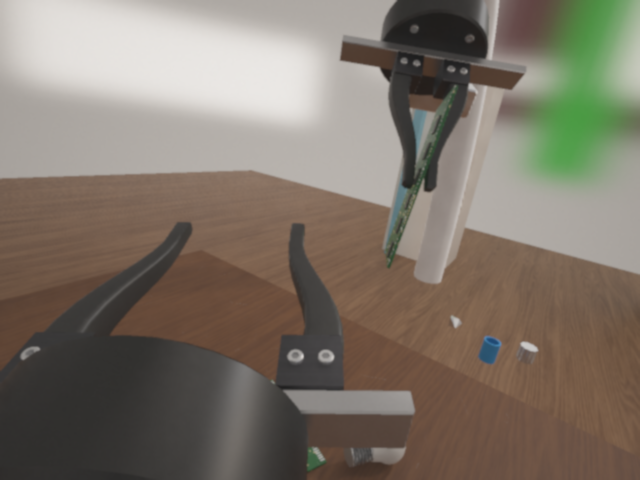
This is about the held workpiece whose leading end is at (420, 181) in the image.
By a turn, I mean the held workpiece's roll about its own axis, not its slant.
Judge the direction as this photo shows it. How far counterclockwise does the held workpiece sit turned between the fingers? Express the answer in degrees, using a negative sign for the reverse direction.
-8
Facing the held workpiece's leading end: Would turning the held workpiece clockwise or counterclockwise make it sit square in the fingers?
Counterclockwise
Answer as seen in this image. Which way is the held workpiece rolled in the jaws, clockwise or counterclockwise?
Clockwise
